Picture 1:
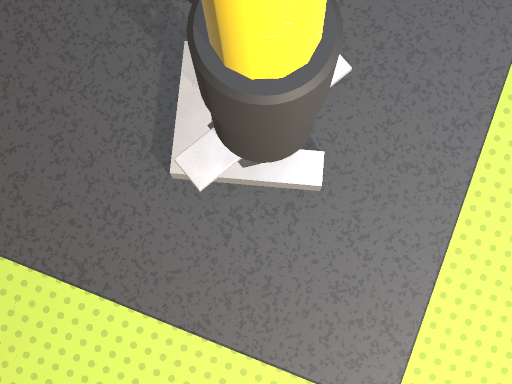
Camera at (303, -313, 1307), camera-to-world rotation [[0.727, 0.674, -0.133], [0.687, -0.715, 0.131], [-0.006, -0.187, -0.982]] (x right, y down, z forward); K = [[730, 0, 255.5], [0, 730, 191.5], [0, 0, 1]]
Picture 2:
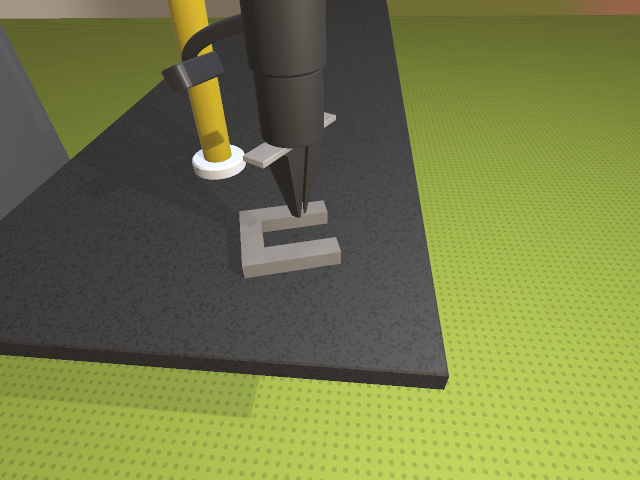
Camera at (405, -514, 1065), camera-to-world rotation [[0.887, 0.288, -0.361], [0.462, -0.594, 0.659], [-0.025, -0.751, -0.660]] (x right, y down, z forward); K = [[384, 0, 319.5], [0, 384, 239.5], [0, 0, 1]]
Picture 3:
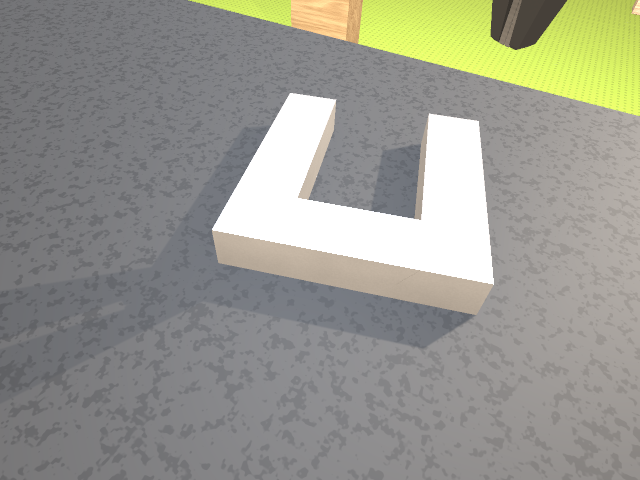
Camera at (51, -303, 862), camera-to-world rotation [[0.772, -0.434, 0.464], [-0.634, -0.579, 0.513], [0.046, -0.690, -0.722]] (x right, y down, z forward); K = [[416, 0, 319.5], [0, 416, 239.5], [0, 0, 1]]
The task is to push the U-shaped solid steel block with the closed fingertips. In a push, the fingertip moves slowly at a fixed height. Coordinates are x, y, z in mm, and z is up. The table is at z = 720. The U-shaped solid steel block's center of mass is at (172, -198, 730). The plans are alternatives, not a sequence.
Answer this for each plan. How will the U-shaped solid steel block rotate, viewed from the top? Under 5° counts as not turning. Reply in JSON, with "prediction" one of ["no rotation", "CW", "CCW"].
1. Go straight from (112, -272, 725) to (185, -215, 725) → {"prediction": "CCW"}
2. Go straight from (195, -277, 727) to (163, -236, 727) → {"prediction": "CW"}
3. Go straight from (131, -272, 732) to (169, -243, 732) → {"prediction": "CCW"}
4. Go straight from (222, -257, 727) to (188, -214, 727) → {"prediction": "no rotation"}
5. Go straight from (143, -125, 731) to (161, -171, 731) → {"prediction": "no rotation"}
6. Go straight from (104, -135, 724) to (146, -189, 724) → {"prediction": "CCW"}
